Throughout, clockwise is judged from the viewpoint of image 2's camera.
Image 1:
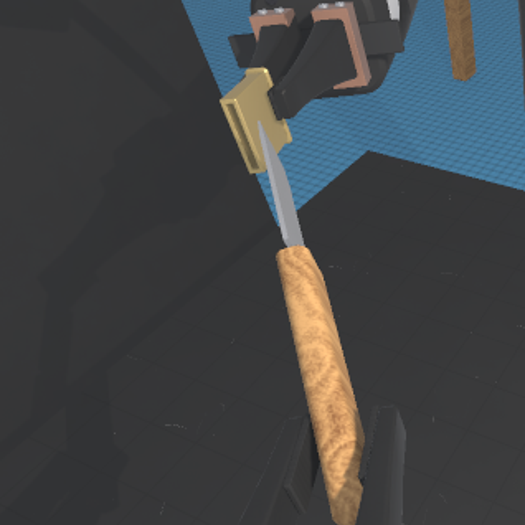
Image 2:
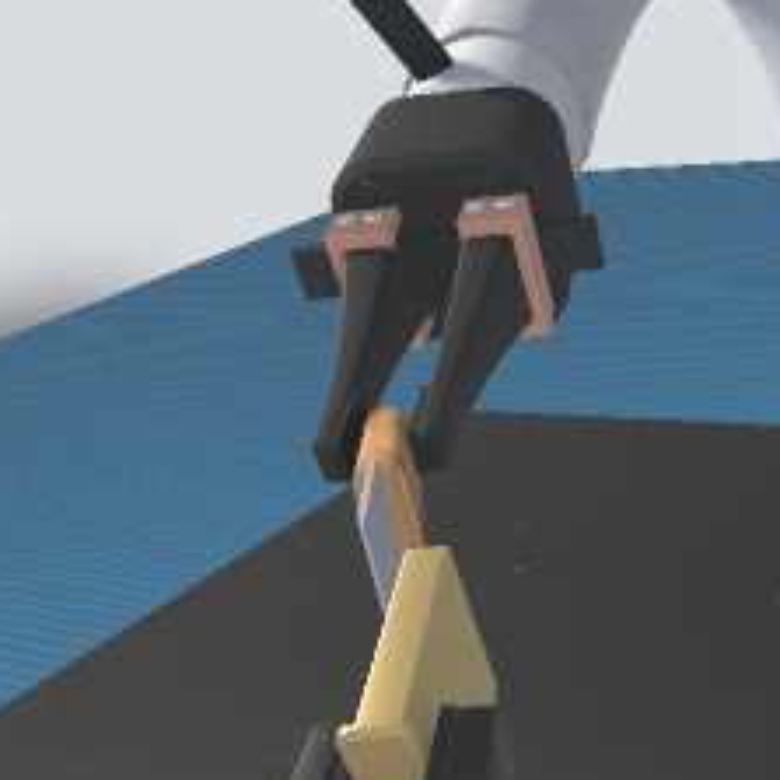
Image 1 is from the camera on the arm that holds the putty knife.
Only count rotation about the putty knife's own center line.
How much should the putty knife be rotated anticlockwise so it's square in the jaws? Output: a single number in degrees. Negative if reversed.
-3
